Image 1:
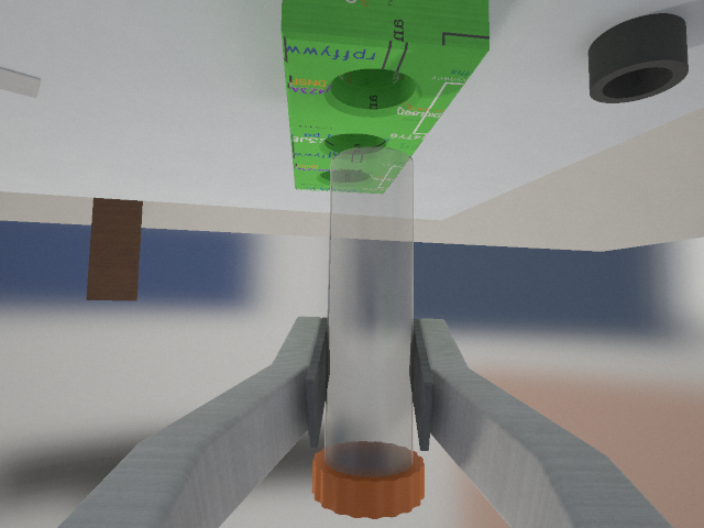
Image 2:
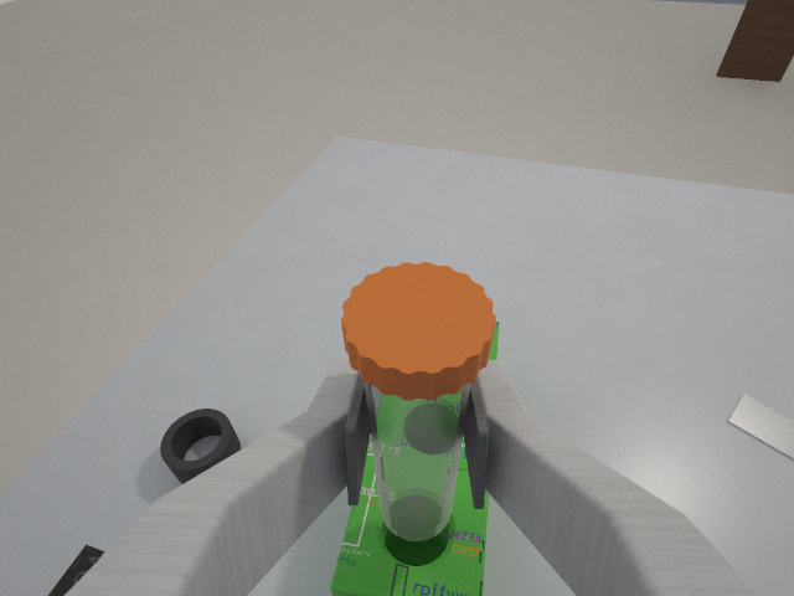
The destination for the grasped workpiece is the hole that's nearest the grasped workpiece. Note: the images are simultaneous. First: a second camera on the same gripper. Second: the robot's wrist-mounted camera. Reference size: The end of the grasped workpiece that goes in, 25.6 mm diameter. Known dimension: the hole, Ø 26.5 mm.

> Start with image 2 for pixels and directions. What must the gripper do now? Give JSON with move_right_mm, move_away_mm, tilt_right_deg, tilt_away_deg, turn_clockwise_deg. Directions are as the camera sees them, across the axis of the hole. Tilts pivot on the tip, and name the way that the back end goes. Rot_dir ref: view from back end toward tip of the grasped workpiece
{"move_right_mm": 0.1, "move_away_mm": -0.1, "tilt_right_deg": 0, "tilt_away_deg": 1, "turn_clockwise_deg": 0}
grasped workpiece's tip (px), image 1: [372, 160]
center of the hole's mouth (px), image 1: [372, 95]
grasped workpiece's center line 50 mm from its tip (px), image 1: [370, 323]
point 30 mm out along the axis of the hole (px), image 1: [371, 189]
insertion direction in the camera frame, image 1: [0.01, -1.00, 0.08]
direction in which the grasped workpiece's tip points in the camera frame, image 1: [0.02, -1.00, 0.09]
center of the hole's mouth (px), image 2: [415, 526]
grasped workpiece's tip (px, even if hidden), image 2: [415, 503]
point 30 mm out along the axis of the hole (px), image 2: [416, 492]
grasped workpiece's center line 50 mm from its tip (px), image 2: [416, 430]
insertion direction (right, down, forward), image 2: [0.02, 0.72, 0.69]
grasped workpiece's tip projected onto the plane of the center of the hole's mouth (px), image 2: [415, 526]
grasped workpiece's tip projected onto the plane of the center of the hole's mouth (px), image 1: [373, 96]
